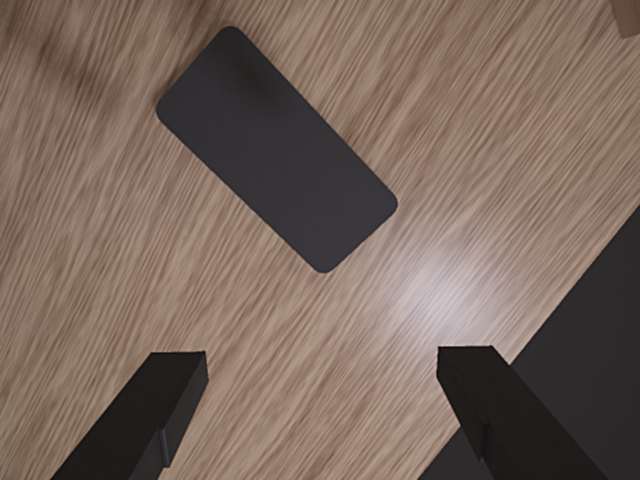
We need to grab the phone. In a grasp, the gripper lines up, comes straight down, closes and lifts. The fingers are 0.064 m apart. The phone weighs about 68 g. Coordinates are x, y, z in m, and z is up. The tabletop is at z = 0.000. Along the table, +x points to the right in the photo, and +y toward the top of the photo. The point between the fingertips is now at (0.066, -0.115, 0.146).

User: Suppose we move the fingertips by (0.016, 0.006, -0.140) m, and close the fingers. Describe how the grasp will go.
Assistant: A finger hits the phone on the way in.

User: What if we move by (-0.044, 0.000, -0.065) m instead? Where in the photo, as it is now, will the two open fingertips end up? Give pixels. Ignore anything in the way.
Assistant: (149, 283) and (293, 280)

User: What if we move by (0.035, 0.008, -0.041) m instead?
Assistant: (328, 286) and (497, 283)

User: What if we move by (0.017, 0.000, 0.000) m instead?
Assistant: (268, 367) and (496, 362)
